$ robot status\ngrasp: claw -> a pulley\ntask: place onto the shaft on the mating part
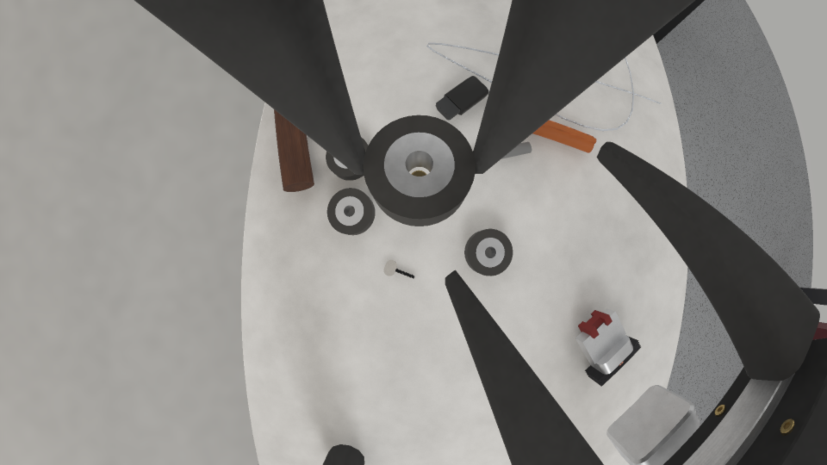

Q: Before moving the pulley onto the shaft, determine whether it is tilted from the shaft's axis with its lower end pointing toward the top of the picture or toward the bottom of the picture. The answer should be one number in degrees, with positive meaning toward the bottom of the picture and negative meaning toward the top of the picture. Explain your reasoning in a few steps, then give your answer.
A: Lower end at (419, 178)
10 mm back along its center line: (419, 169)
If it were straight, that would be at (419, 171)
The difference has a component of 2.4 px toward the top of the picture
At about 2.58 px/mm, that's 2.4 / 2.58 = 0.9 mm
Its back end leans asin(0.9 / 10) = 5° that way, so its lower end points toward the bottom of the picture
Final answer: 5
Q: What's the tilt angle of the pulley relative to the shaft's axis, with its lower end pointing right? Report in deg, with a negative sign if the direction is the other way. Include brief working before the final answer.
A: Lower end at (419, 178)
10 mm back along its center line: (419, 169)
If it were straight, that would be at (419, 171)
The difference has a component of 0.1 px left
At about 2.69 px/mm, that's 0.1 / 2.69 = 0.0 mm
Its back end leans asin(0.0 / 10) = 0° that way
Final answer: 0
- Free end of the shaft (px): (418, 179)
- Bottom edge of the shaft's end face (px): (418, 187)
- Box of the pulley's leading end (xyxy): [370, 134, 468, 226]
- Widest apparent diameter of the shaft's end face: 16 px
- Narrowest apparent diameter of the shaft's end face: 16 px
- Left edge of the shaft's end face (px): (410, 179)
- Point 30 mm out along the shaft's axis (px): (418, 157)
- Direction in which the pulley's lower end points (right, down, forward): [0.02, 0.14, 0.99]
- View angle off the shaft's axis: 13°
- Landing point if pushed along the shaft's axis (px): (419, 179)
